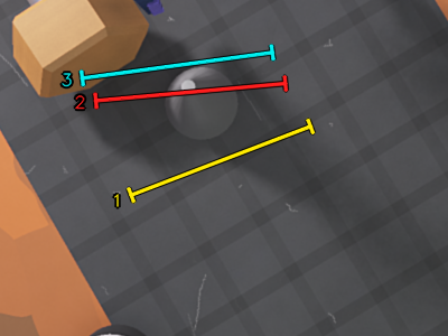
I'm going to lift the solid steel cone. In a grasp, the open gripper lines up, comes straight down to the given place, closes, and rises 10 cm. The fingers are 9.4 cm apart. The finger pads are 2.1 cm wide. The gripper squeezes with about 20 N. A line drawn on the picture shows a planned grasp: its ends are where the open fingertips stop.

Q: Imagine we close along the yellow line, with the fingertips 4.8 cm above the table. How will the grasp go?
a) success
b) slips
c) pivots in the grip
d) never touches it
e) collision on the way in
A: d
